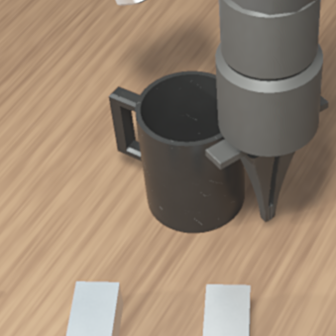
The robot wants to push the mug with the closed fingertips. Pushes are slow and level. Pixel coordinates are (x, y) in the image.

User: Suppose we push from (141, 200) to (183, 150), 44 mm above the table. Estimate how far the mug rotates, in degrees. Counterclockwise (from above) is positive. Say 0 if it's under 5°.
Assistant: 0
